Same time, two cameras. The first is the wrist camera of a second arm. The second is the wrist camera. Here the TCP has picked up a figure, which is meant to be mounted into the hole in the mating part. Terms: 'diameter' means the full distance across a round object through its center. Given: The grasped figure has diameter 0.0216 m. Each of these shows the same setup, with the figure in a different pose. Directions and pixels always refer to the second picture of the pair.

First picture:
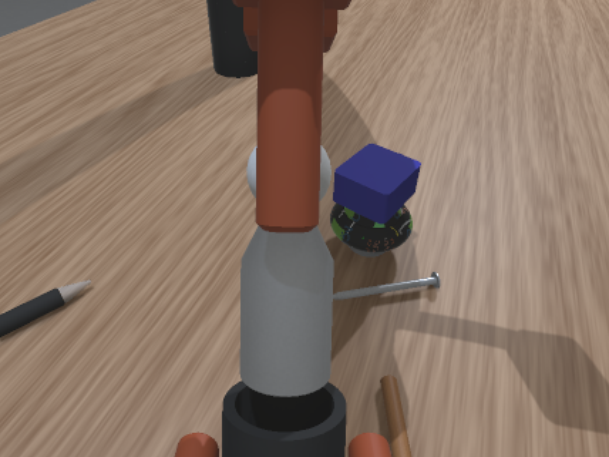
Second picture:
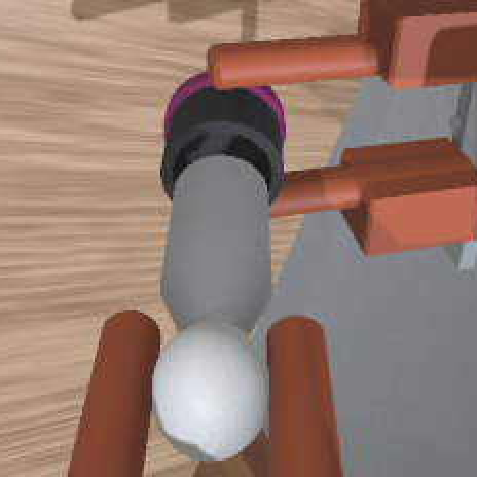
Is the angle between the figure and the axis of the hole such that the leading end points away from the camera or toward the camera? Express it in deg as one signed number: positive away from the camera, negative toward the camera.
0
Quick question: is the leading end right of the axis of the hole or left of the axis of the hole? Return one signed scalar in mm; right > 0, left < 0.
0.0
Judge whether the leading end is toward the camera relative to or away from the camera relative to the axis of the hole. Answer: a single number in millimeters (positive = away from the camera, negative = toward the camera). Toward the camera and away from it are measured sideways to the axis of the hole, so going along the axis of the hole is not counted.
0.0

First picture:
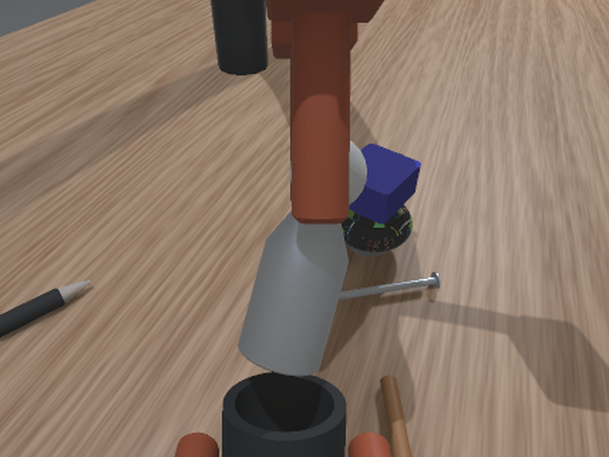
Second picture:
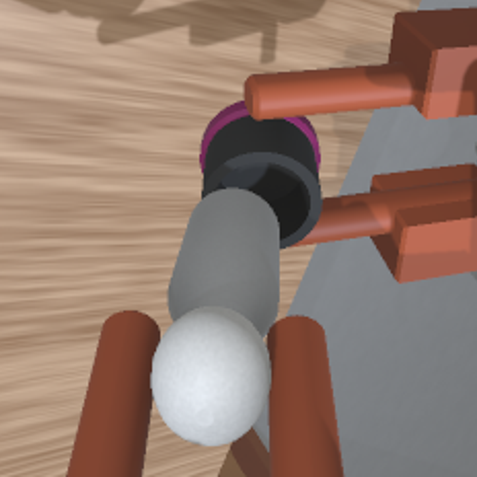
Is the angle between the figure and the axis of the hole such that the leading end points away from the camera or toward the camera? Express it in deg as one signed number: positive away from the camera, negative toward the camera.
14
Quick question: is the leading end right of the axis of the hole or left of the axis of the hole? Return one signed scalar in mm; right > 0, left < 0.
-6.8
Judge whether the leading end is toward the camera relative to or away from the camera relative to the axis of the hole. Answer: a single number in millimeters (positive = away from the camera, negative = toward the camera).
1.4

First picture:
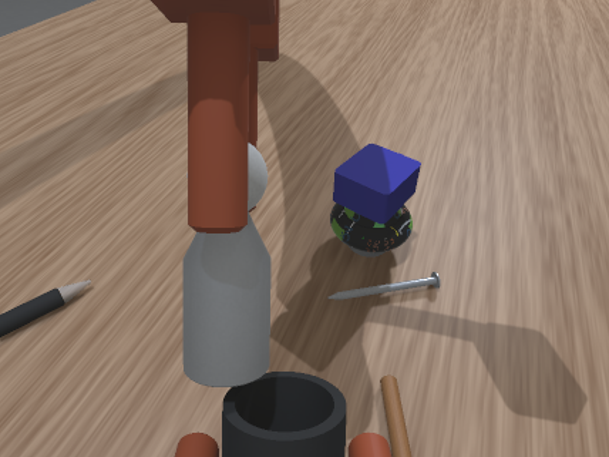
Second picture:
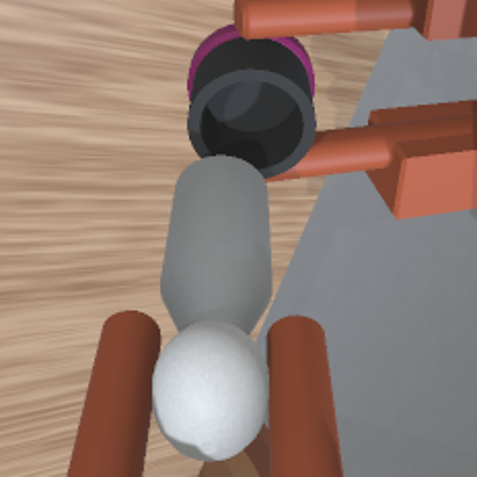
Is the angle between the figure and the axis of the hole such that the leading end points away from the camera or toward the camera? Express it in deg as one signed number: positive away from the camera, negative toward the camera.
0
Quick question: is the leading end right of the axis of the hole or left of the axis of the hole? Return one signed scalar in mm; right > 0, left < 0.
-6.7
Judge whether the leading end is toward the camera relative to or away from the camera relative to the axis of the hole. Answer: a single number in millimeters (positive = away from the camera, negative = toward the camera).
14.7
